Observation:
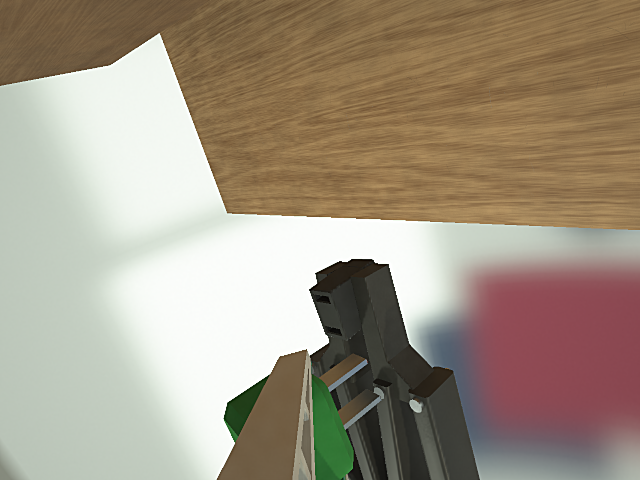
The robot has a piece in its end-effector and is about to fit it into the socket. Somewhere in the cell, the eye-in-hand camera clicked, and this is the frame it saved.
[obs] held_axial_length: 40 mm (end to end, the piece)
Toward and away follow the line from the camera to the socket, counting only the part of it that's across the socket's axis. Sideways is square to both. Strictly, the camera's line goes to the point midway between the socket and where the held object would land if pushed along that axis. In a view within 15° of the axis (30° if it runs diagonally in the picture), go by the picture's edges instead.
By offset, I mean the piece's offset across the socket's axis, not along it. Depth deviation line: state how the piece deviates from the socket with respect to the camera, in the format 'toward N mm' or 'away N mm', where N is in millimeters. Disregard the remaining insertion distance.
toward 11.3 mm

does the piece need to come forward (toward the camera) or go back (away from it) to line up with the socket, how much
back, 11.3 mm

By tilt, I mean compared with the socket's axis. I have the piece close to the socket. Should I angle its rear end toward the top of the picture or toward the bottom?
Bottom

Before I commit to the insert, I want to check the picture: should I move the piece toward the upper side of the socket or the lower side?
Move it toward the upper side in the picture.

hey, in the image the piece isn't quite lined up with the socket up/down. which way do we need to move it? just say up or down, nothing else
up

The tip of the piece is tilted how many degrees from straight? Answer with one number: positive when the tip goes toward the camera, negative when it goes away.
+9°
